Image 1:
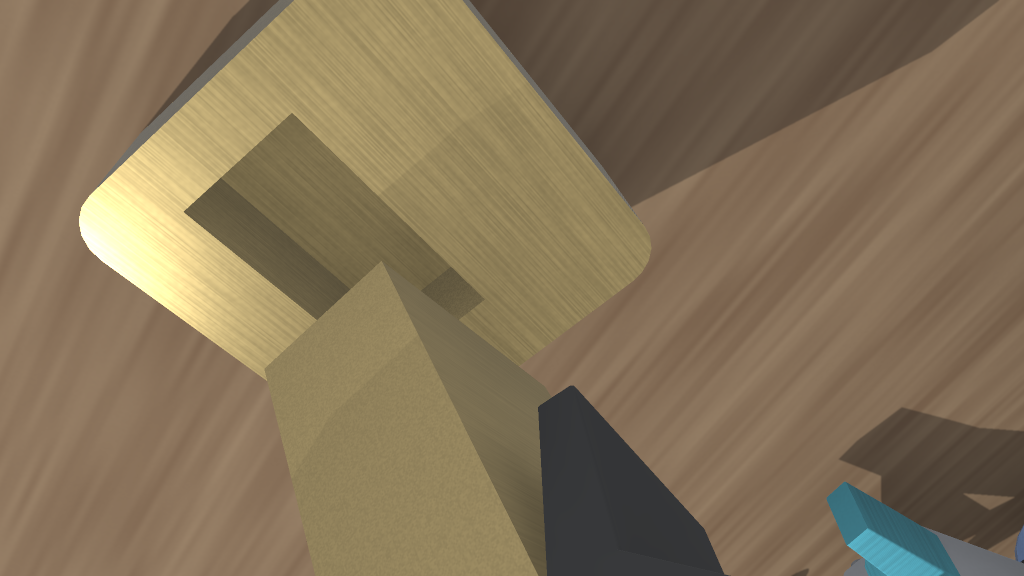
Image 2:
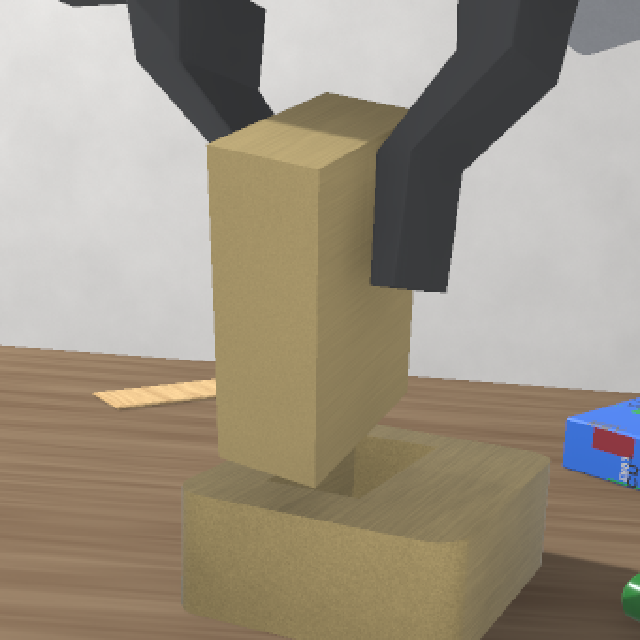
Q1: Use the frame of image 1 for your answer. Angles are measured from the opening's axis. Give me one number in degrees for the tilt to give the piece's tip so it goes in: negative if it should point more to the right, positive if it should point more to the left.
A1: -15°

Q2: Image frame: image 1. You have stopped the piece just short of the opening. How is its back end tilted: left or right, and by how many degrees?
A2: Right, 15°

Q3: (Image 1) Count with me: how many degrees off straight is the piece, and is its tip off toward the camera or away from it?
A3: 7 degrees, toward the camera.

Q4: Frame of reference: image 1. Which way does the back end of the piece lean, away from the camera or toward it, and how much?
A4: Away from the camera, 7 degrees.

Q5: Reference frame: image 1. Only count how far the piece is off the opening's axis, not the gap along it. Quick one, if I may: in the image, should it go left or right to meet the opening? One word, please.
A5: left

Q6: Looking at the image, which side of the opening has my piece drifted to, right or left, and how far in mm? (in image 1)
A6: Right, 10.3 mm

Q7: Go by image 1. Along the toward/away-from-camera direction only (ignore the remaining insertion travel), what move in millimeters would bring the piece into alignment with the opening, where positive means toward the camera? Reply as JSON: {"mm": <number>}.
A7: {"mm": 12.2}

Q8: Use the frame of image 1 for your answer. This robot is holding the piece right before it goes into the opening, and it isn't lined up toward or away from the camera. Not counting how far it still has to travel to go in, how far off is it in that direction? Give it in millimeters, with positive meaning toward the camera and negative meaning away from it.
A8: -12.2 mm
